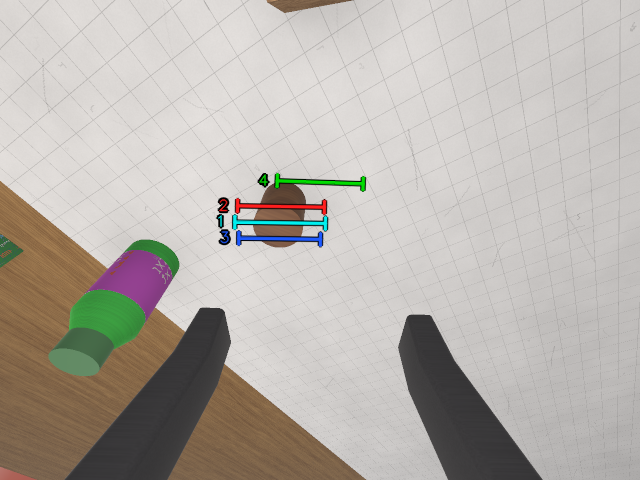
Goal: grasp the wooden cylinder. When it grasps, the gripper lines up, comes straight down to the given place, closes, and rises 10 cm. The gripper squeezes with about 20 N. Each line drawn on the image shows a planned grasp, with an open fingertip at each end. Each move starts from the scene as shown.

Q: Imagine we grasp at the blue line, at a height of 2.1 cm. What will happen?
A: It slips out as the fingers close.

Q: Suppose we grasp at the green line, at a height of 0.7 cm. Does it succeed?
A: No
